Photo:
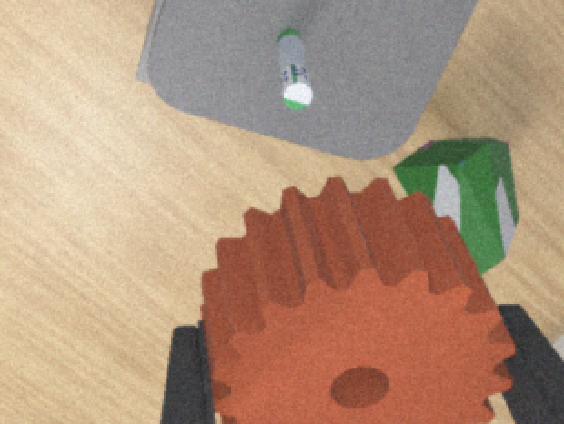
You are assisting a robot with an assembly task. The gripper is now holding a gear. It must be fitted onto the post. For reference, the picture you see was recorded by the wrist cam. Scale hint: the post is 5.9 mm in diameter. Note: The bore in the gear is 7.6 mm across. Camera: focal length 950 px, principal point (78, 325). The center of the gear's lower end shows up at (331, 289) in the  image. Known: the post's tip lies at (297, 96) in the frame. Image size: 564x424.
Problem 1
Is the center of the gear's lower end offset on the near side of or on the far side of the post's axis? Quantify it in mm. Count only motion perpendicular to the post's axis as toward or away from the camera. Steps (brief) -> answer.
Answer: Leading end at (331, 289), post at (297, 96)
Gap along the axis ≈ 76.4 mm
Pushed straight on, it lands at (299, 94)
Its miss has a component of 1.4 px to the near side
Scale that way ≈ 4.45 px/mm
Offset = 1.4 / 4.45 = 0.3 mm
Final answer: near side, 0.3 mm
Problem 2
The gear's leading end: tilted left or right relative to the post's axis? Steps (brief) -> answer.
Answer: Leading end at (331, 289)
20 mm back along its center line: (357, 382)
If it were straight, that would be at (344, 372)
The difference has a component of 12.0 px right
At about 7.95 px/mm, that's 12.0 / 7.95 = 1.5 mm
Its rear end leans asin(1.5 / 20) = 4° that way, so its leading end points left
Final answer: left
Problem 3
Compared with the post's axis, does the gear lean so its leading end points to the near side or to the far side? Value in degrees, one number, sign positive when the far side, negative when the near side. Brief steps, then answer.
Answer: If it were straight, the gear would be seen about 33° from end-on
It's seen about 39° from end-on
Its rear end leans 39 - 33 = 6° to the far side, so its leading end points to the near side
Final answer: -6
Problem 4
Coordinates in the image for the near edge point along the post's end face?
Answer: (295, 83)
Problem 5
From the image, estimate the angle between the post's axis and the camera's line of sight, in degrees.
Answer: 22 degrees
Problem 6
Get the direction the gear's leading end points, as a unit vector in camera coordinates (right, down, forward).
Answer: [0.03, -0.64, 0.77]
